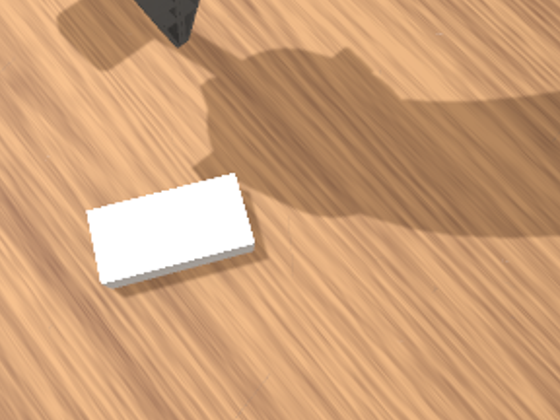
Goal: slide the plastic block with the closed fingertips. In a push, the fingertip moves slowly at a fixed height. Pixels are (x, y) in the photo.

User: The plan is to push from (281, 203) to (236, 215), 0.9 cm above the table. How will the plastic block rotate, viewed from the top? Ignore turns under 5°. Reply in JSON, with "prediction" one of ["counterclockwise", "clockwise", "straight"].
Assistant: {"prediction": "straight"}
